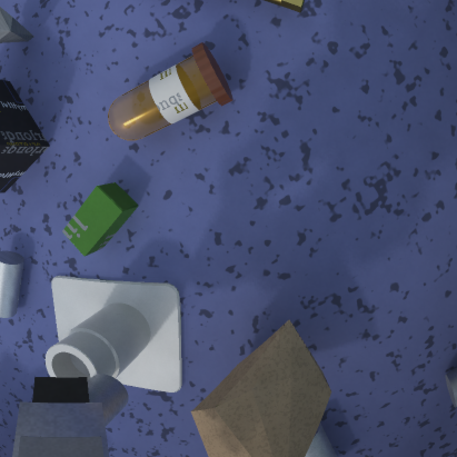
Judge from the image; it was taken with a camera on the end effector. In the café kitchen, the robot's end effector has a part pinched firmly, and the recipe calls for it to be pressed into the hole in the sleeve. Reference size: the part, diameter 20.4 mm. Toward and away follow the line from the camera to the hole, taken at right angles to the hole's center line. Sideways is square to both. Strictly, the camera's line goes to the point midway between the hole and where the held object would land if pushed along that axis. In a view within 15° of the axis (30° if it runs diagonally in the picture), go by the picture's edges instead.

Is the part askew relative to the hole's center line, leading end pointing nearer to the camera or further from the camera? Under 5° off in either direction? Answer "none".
none

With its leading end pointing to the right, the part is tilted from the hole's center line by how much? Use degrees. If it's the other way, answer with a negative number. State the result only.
1.0
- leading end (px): (107, 392)
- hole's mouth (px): (70, 371)
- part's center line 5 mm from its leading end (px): (101, 398)
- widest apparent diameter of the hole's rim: 45 px
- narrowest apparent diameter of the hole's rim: 30 px
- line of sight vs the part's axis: 46.1°
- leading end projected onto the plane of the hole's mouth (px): (110, 390)
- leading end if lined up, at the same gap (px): (67, 373)
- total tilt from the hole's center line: 1.8°
